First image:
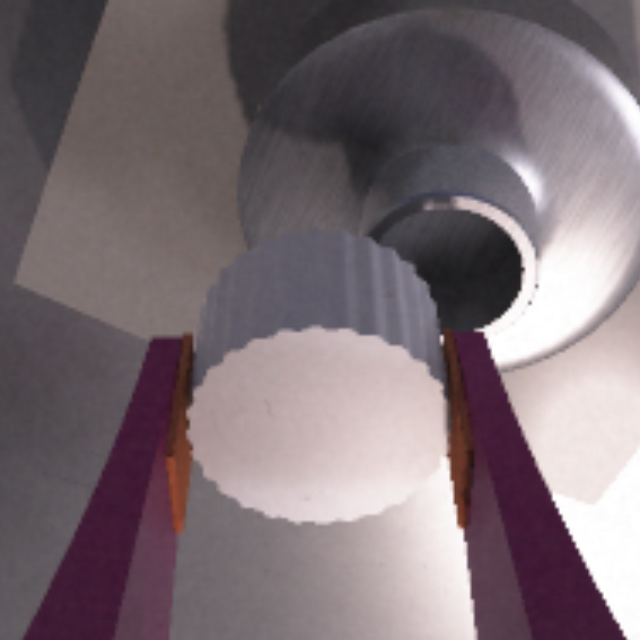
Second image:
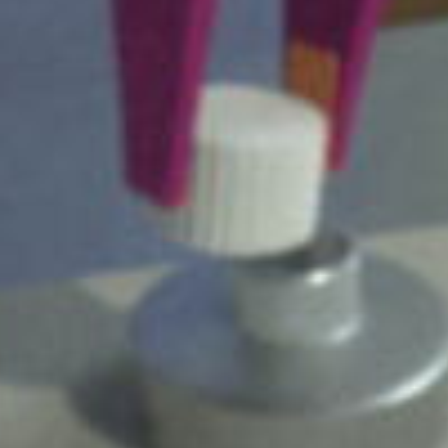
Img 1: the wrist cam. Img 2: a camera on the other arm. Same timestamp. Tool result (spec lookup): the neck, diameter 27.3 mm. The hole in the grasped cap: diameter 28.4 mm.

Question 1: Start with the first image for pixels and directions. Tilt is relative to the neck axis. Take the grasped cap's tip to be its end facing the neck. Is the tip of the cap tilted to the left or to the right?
The tip is tilted to the left.
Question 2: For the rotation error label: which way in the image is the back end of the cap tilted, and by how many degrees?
Right, 7°
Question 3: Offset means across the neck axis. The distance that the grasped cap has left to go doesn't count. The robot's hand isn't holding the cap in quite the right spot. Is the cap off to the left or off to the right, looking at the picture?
It's off to the left.
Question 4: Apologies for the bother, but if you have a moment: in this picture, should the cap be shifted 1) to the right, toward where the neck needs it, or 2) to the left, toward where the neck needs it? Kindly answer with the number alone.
1
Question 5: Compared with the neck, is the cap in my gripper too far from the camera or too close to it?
It's too far from the camera.
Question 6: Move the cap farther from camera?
No
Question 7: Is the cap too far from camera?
Yes
